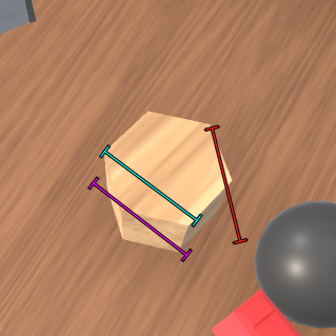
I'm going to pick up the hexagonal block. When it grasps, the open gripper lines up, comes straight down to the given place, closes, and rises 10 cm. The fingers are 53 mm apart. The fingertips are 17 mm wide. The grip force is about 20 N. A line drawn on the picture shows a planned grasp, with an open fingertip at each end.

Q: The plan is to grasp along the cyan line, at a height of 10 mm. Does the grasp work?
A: No
